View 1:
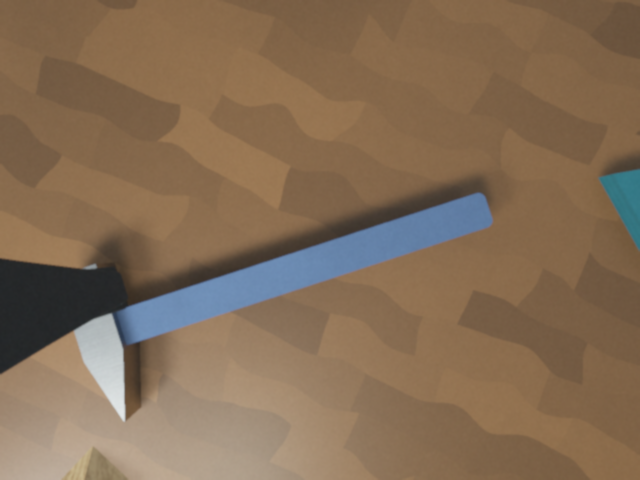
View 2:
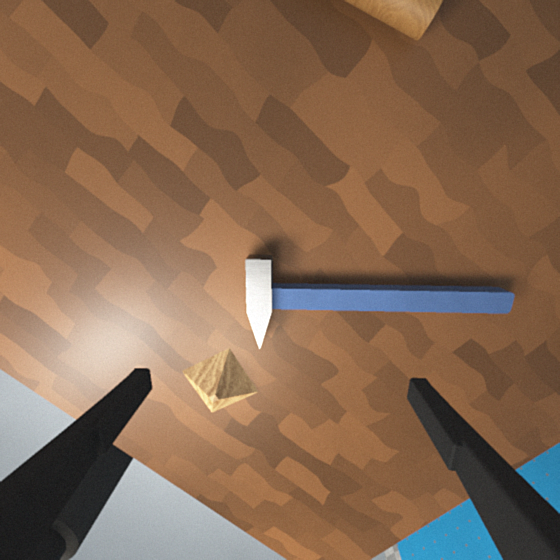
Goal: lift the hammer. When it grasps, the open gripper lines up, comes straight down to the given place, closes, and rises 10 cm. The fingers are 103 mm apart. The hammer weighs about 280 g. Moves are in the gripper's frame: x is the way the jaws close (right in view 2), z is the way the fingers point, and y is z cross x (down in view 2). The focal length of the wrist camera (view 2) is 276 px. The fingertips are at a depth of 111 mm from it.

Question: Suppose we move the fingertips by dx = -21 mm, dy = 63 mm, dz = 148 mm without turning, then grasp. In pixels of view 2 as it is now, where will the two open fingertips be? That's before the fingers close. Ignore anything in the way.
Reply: (210, 338) and (314, 342)

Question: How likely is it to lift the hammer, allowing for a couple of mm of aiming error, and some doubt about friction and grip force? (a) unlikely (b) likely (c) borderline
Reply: c
